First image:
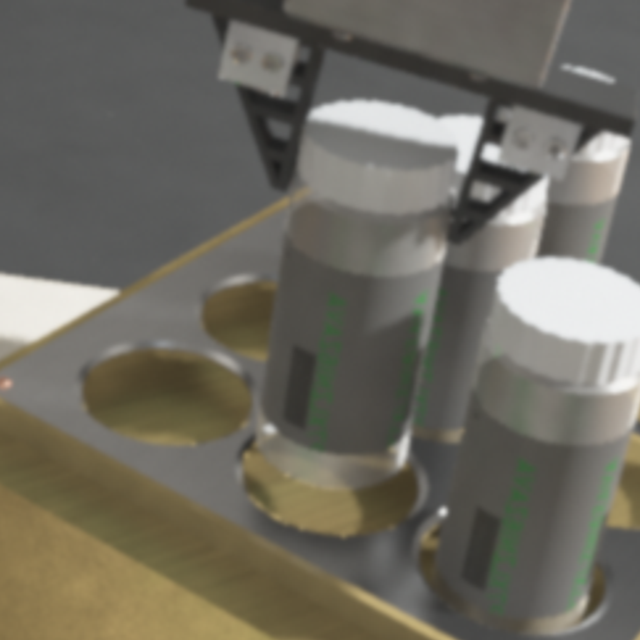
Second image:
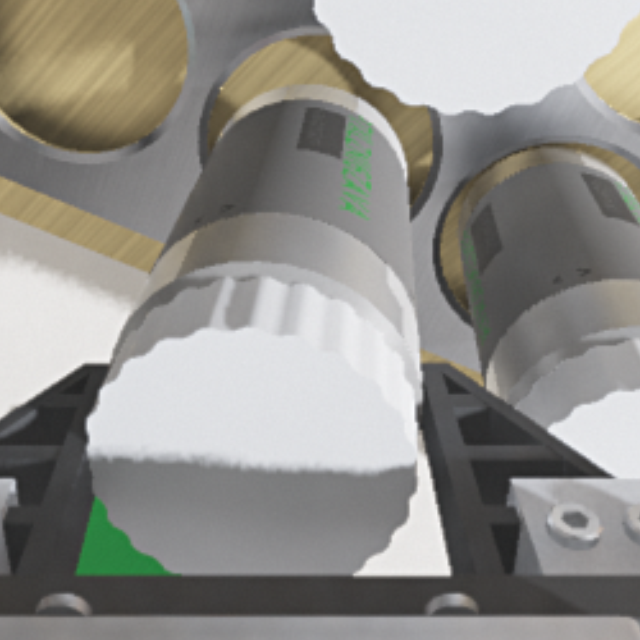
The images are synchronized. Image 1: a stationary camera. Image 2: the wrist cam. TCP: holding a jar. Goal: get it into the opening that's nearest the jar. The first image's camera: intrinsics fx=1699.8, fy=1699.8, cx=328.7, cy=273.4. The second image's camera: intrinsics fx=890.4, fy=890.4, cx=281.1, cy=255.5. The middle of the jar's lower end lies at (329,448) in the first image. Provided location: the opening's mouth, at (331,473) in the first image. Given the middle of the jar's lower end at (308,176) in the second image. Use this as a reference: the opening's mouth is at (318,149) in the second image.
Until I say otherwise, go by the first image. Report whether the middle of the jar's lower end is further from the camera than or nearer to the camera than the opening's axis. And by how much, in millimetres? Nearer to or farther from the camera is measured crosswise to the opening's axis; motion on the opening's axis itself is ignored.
2 mm nearer

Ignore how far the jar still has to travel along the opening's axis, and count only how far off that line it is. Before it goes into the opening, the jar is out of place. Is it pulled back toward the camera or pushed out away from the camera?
Pulled back

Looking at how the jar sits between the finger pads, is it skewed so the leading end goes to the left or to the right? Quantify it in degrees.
6° right

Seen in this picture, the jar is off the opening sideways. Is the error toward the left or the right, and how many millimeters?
Toward the left, 2 mm
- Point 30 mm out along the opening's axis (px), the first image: (346,386)
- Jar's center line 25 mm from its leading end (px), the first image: (342,374)
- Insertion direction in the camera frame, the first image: [-0.13, 0.86, 0.49]
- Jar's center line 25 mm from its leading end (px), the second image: (299,223)
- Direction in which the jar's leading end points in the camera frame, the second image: [0.10, -0.44, 0.89]
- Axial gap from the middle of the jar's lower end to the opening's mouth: 10 mm
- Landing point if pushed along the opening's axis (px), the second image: (311,160)
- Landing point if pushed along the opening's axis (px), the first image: (325,477)
